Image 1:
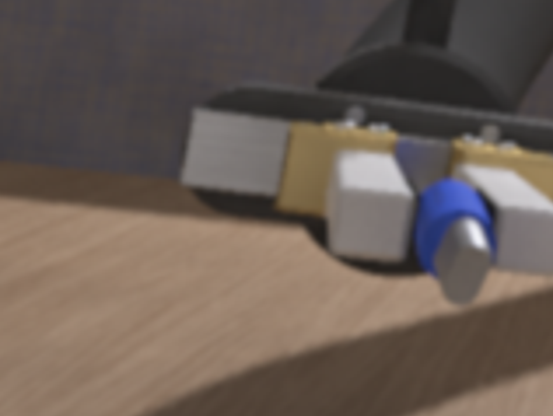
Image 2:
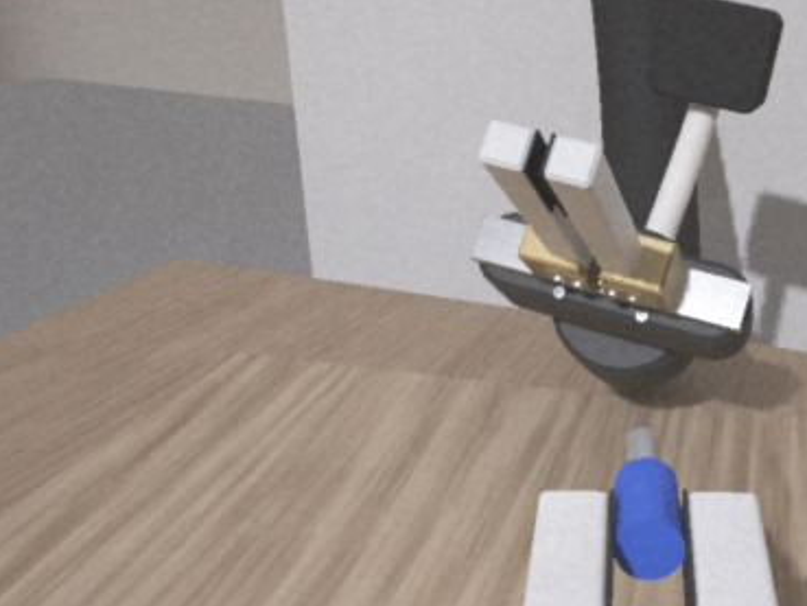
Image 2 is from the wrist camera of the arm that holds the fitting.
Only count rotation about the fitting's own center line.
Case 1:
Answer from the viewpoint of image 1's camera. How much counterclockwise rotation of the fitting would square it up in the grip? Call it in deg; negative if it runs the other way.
15
